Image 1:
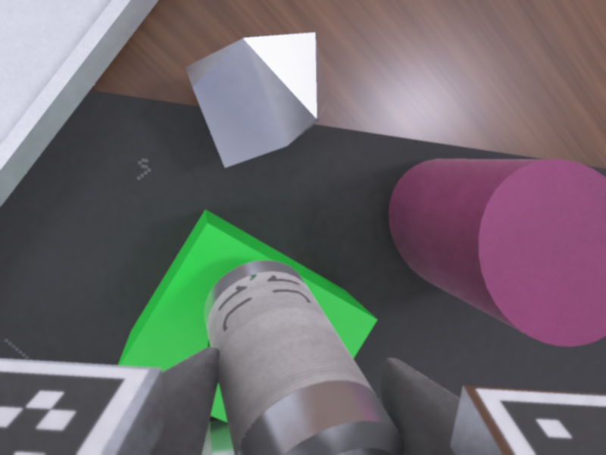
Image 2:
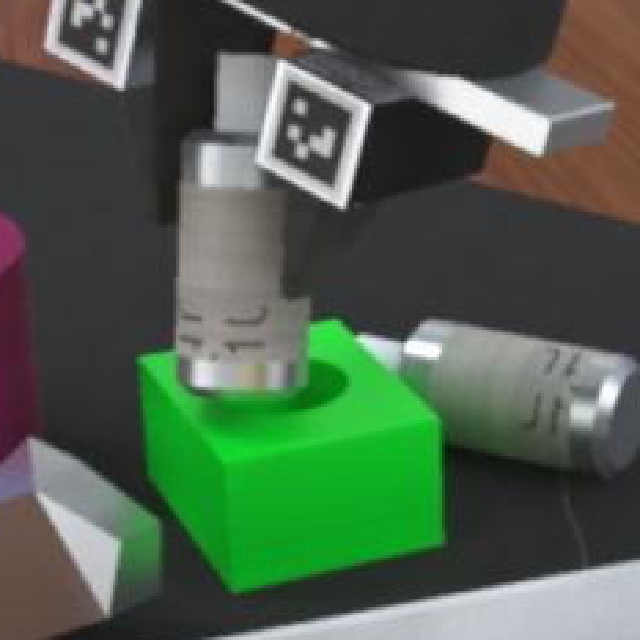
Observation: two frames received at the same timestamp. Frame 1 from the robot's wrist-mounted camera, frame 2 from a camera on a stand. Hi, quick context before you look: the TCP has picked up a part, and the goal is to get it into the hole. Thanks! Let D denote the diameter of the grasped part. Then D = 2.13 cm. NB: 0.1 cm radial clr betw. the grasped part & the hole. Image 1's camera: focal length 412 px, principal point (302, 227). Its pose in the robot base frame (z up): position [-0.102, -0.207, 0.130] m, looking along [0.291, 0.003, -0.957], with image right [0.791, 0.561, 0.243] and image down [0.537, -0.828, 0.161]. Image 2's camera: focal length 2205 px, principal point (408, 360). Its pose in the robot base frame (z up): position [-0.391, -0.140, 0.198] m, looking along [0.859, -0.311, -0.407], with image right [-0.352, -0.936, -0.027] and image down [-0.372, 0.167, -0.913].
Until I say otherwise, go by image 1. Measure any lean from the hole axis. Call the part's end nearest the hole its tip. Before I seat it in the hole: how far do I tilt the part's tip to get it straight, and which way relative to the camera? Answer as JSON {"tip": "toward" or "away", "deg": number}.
{"tip": "away", "deg": 17.3}

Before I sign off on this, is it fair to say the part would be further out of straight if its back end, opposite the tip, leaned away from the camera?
Yes

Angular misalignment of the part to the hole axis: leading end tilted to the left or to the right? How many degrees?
1.1 degrees left

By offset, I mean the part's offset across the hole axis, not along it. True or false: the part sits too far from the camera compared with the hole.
False
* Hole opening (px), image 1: (261, 346)
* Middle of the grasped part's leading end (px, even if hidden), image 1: (255, 300)
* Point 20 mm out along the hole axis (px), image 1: (277, 396)
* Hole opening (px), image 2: (279, 384)
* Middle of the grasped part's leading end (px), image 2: (241, 393)
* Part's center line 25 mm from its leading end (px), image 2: (246, 239)
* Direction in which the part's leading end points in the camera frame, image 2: [-0.04, 0.99, 0.12]
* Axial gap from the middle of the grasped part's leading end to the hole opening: 4 mm
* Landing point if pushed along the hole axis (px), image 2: (242, 412)
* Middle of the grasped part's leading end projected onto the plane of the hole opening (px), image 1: (253, 295)
